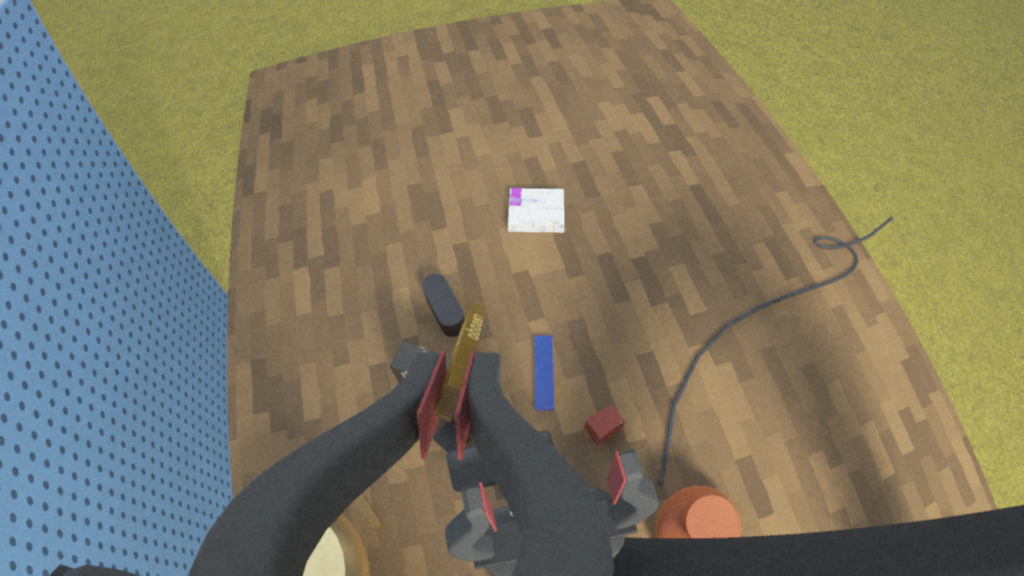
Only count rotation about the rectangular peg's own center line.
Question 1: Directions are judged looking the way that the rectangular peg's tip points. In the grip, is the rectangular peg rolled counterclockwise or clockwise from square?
Clockwise
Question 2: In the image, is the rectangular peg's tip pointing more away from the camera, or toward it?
Away
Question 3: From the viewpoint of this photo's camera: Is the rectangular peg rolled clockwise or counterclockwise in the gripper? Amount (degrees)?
Clockwise, 28.0 degrees
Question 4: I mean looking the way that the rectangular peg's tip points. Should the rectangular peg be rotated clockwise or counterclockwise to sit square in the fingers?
Counterclockwise
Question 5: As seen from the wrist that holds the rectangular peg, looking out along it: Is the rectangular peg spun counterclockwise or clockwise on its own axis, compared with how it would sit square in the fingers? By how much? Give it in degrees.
Clockwise, 28.0 degrees
